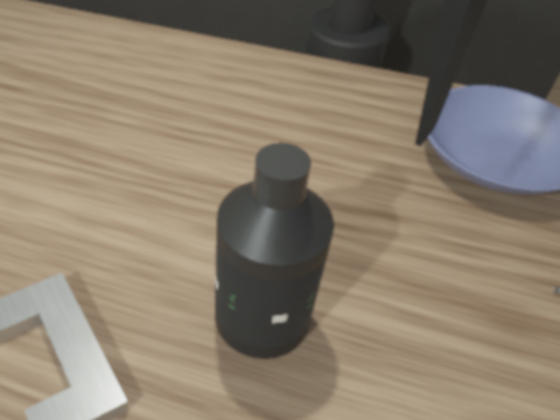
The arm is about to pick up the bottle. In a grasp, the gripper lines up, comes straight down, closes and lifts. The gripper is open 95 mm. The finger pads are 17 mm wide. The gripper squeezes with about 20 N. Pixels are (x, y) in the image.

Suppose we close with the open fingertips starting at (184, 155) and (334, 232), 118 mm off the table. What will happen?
It's held firmly, and lifts cleanly.
